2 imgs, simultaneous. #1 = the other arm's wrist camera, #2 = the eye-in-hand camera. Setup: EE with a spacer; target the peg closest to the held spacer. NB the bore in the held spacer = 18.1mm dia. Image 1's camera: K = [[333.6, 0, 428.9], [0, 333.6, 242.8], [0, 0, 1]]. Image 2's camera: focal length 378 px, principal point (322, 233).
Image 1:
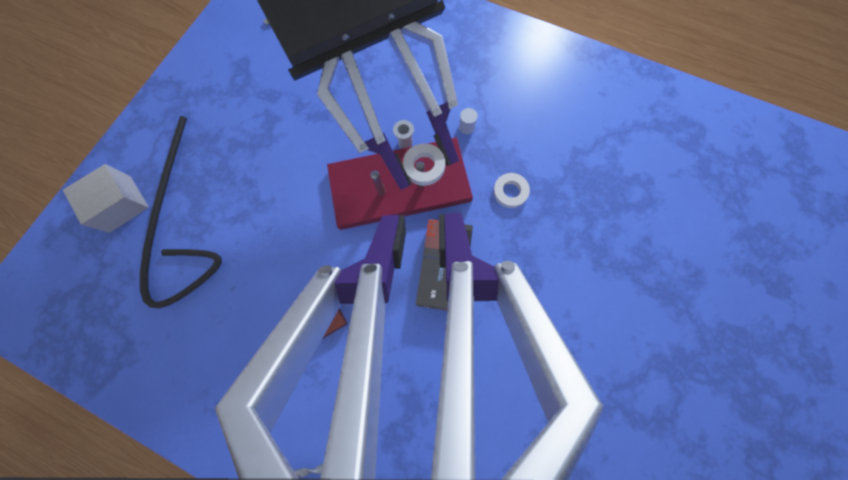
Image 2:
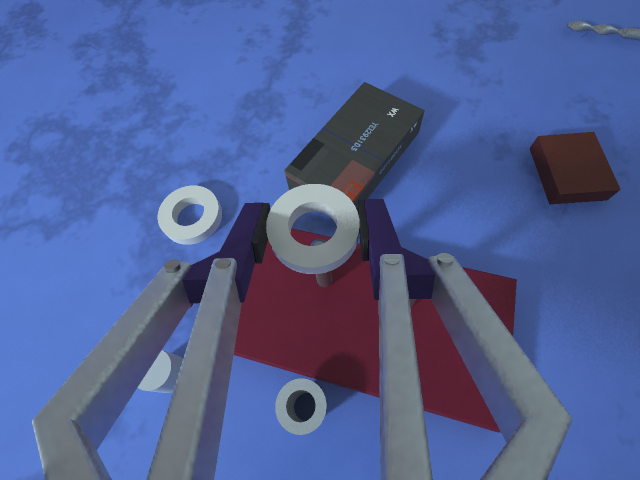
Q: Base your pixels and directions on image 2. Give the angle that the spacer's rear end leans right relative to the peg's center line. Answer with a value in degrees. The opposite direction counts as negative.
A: 0

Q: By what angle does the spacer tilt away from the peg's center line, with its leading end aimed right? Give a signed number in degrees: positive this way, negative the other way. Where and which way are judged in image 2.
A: 0

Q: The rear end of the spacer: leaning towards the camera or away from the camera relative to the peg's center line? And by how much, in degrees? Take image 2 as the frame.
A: 0°

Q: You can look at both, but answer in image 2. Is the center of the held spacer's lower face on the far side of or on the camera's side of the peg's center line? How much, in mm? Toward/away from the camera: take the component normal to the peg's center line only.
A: 5 mm to the far side

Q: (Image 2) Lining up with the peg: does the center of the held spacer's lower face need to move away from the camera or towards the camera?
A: Towards

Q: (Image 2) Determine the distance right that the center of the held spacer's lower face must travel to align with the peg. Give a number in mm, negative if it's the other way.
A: +1

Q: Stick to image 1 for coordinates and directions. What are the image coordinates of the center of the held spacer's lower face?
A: (424, 166)

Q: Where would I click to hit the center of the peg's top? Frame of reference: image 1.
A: (420, 164)

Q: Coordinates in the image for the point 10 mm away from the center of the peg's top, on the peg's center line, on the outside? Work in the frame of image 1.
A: (419, 158)

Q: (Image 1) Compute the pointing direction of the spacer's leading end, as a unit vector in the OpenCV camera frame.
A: [0.02, 0.24, 0.97]

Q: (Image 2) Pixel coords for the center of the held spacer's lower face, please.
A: (314, 232)

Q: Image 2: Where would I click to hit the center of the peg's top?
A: (319, 246)

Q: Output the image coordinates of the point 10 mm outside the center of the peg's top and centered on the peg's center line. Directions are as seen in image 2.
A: (317, 234)

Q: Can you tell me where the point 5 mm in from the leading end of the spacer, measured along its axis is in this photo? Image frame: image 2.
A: (313, 226)

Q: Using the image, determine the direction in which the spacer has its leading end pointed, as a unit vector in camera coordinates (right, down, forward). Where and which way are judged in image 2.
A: [0.05, 0.43, 0.90]

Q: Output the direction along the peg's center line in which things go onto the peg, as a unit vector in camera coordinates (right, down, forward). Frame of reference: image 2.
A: [0.06, 0.43, 0.90]

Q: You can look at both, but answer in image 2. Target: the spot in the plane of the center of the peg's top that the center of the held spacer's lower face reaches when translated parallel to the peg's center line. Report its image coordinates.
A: (314, 235)

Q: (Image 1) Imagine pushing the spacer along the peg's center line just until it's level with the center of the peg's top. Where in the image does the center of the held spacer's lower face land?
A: (424, 167)
